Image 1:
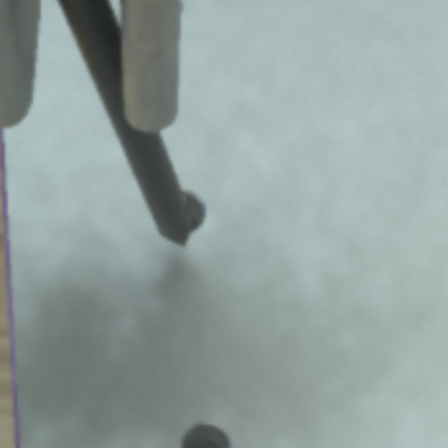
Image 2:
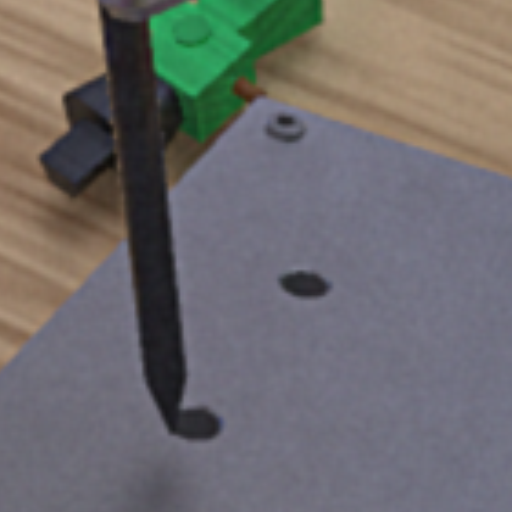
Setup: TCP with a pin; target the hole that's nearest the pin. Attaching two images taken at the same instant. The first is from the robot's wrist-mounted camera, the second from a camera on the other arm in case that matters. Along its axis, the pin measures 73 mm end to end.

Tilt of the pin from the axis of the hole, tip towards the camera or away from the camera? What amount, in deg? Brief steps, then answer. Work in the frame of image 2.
If it were straight, the pin would be seen about 51° from end-on
It's seen about 58° from end-on
Its tail end leans 58 - 51 = 7° away from the camera, so its tip points towards the camera
Answer: towards, 7 degrees
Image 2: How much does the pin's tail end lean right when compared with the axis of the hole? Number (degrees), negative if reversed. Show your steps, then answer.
Tip at (172, 432)
30 mm back along its center line: (135, 115)
If it were straight, that would be at (197, 138)
The difference has a component of 63.9 px left
At about 12.62 px/mm, that's 63.9 / 12.62 = 5.1 mm
Its tail end leans asin(5.1 / 30) = 10° that way, so its tip points right
Answer: -10
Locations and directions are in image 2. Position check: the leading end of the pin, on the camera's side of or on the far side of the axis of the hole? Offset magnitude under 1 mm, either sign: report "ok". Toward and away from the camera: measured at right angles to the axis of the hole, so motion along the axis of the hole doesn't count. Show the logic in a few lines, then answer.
Image 2: tip at (172, 432), hole at (195, 422)
Image 1: tip at (183, 244), hole at (181, 211)
Let g be the gap along the axis, d the offset away from image 2's camera, and s the offset to the right in image 2
s ≈ -2.0 mm
In image 2 it looks -1.1 mm out along the axis: 0.78 g + 0.63 d = -1.1
In image 1 it looks 0.7 mm across the axis (right is positive): -0.58 d + 0.82 s = 0.7
Solving: g = 1.8 mm, d = -4.0 mm
Answer: camera's side
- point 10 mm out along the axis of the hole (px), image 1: (186, 175)
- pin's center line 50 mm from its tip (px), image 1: (88, 12)
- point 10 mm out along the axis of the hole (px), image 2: (203, 333)
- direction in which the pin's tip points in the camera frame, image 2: [0.05, 0.79, 0.61]
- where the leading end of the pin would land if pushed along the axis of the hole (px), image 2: (170, 448)
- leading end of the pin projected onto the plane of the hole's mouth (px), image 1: (182, 250)
